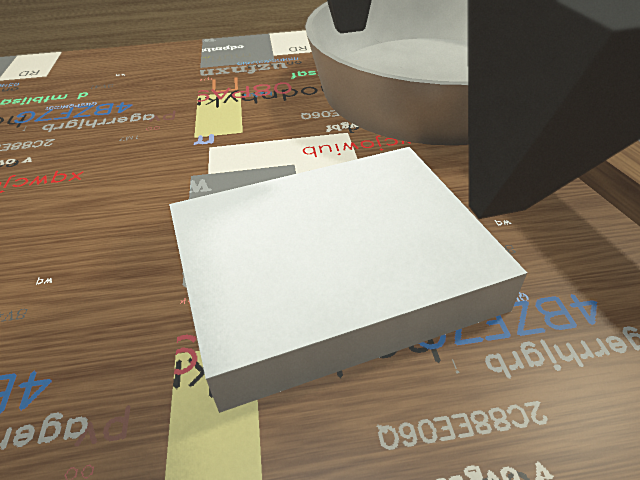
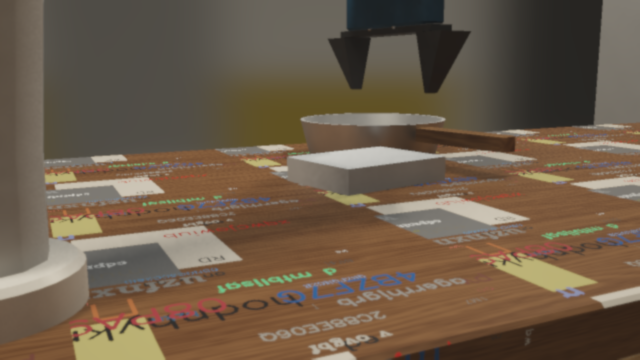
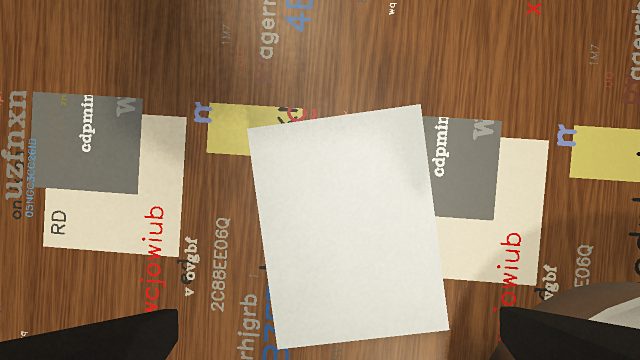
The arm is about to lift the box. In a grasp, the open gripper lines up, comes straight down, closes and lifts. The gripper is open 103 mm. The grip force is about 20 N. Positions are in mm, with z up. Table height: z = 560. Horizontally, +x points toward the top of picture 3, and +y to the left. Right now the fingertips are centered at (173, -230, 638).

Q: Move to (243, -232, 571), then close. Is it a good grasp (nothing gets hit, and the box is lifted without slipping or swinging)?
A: Yes.

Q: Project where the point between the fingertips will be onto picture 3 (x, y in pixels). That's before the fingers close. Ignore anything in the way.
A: (337, 129)

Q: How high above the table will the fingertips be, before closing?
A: 11 mm
